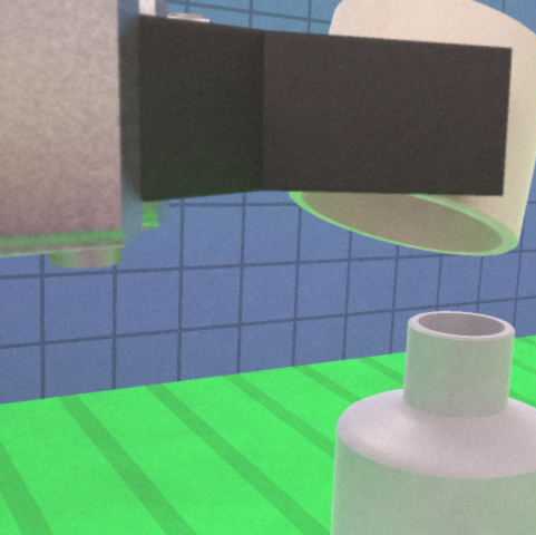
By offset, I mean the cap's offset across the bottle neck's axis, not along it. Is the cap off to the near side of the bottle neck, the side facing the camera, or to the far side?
near
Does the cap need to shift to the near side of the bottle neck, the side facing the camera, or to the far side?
far
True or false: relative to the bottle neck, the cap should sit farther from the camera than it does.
True
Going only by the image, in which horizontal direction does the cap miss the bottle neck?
Leftward
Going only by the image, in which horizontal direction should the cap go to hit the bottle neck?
Rightward
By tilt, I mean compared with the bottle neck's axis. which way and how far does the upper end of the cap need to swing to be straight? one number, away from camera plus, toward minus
-22°
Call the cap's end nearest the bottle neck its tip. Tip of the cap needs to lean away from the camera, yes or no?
Yes
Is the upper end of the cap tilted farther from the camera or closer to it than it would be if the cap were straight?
farther
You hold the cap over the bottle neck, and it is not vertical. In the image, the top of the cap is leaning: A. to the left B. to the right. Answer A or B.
B
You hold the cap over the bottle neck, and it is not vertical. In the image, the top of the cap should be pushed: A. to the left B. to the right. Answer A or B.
A
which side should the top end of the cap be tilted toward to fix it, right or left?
left
